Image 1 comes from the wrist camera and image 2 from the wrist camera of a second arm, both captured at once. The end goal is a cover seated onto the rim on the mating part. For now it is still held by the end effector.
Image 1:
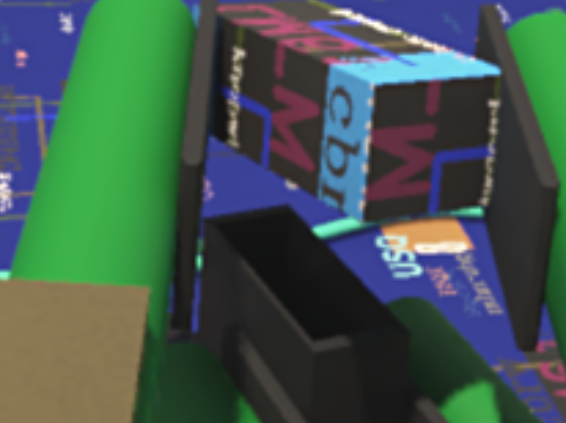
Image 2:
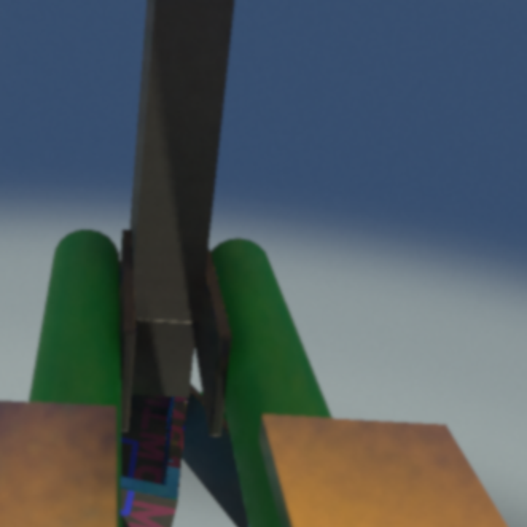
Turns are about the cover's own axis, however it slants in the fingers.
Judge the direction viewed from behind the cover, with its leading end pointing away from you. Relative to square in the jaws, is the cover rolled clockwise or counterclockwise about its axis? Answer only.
counterclockwise
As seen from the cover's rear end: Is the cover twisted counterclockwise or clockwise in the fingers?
counterclockwise
